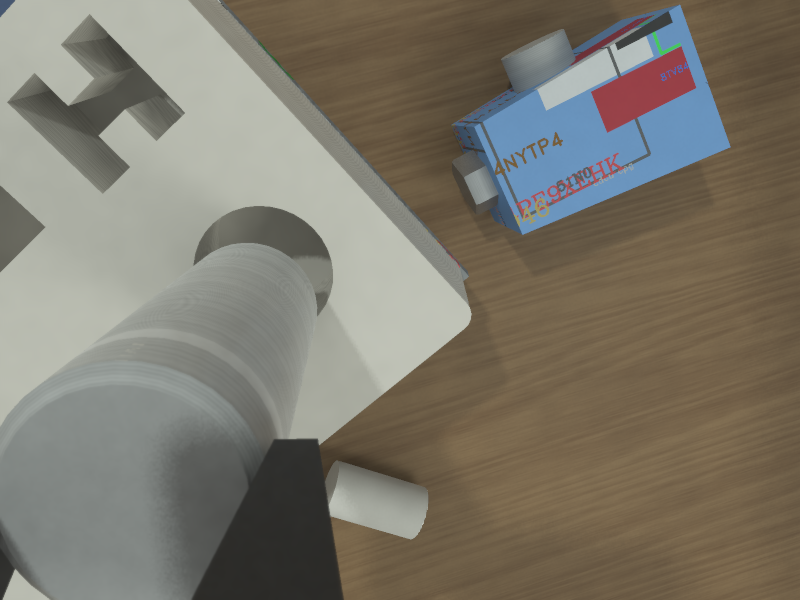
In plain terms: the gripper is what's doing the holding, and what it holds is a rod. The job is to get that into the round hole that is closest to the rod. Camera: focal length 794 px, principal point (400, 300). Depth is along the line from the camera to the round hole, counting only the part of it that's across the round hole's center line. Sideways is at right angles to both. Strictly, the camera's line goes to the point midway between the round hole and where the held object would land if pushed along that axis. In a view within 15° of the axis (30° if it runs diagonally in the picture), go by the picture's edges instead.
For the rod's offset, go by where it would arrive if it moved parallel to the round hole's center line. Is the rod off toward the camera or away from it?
away
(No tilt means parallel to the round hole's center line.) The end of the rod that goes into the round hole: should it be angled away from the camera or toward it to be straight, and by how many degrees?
Toward the camera, 9°
